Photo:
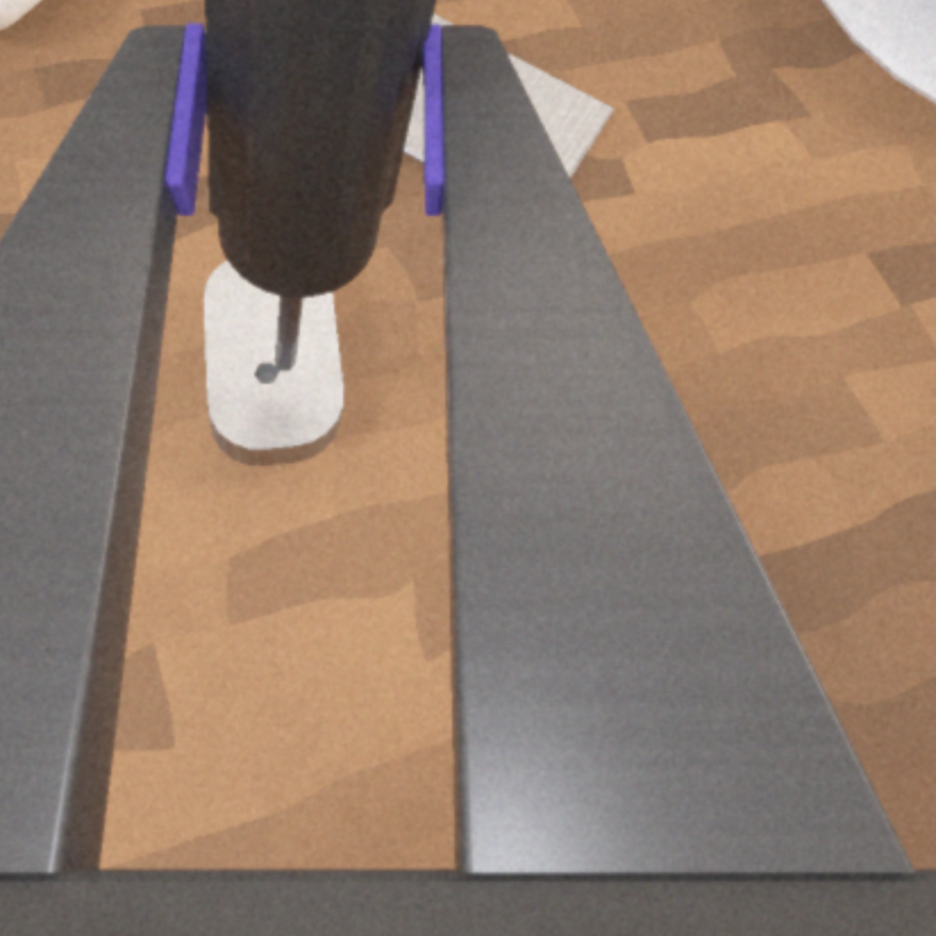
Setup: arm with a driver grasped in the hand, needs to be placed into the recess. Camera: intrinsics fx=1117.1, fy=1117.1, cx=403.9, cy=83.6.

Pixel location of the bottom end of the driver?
(285, 363)
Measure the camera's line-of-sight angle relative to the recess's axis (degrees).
24 deg
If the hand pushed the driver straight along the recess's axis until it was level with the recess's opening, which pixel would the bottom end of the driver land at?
(284, 382)
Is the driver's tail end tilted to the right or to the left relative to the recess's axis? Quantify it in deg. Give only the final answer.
Right, 1 deg
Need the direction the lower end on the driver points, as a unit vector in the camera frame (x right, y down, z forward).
[-0.12, 0.62, 0.77]
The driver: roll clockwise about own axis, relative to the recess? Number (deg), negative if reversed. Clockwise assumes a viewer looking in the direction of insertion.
8
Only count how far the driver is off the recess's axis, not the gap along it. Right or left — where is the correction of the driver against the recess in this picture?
Left
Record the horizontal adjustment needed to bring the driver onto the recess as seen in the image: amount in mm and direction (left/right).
2.9 mm left
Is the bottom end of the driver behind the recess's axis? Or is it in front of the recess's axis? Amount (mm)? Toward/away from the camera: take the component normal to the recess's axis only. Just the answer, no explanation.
In front, 1.7 mm
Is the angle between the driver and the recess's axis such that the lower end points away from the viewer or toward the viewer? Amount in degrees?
0 deg
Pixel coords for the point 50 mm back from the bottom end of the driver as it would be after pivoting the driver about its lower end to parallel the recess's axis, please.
(292, 189)
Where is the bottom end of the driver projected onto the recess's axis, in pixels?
(266, 353)
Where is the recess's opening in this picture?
(266, 373)
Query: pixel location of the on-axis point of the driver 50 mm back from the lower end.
(302, 188)
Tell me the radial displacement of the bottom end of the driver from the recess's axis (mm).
3.3 mm
